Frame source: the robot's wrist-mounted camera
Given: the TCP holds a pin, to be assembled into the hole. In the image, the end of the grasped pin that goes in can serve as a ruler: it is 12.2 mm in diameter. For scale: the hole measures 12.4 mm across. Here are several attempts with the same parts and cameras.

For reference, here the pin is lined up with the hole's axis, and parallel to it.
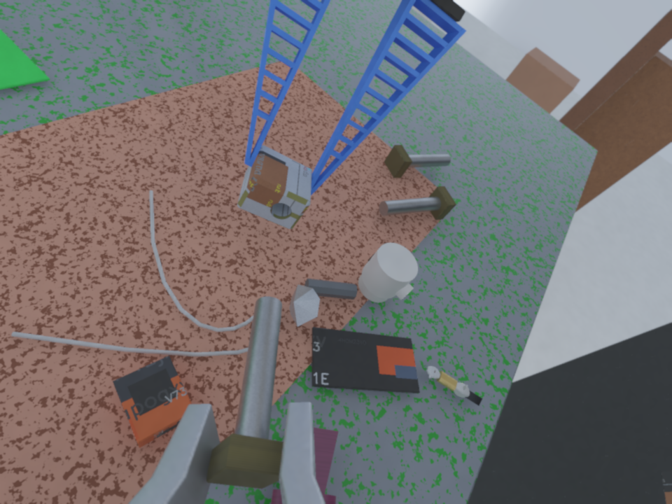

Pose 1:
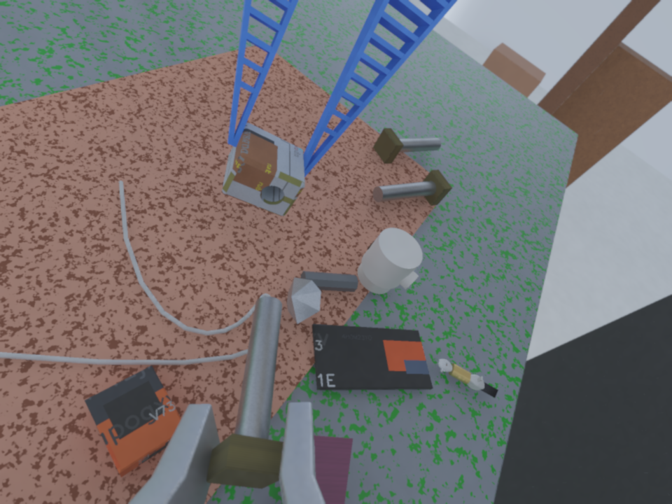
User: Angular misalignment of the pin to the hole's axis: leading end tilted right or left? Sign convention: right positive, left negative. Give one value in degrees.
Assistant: 4
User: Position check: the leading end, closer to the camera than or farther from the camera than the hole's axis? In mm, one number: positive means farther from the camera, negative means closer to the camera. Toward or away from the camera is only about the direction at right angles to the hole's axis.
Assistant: 22

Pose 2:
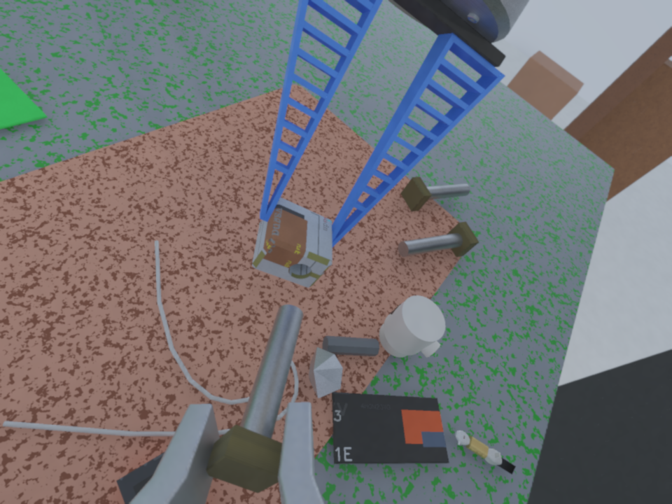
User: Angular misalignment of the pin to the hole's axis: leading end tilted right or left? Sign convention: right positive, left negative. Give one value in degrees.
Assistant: 9
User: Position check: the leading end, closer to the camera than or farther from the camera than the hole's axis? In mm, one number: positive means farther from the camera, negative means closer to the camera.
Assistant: -2

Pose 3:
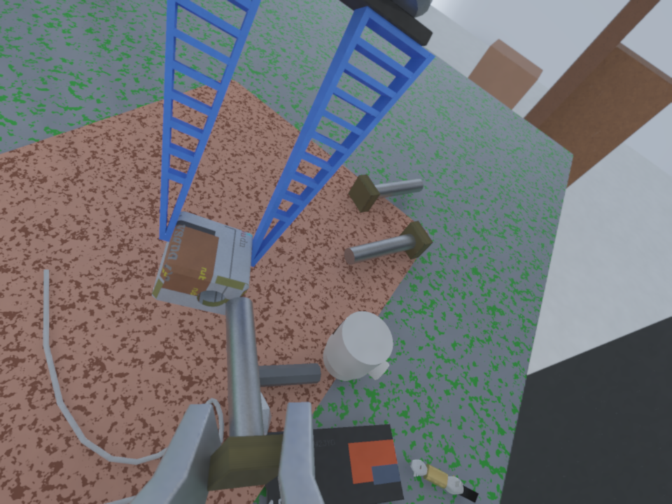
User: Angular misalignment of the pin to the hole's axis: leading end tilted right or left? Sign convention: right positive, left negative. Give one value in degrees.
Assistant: -7
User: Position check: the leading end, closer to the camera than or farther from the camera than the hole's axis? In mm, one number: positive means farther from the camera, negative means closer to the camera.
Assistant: 2

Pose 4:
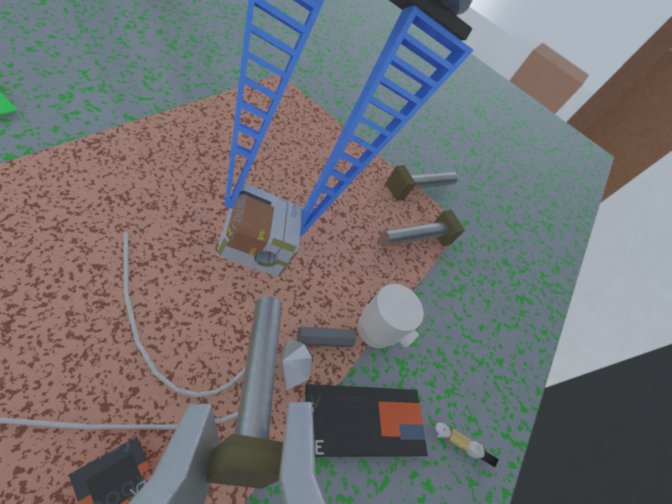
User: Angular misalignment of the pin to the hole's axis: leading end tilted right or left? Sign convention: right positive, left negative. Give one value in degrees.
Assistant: 0
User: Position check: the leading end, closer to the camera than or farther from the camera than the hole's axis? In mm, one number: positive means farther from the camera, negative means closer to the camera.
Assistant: -1
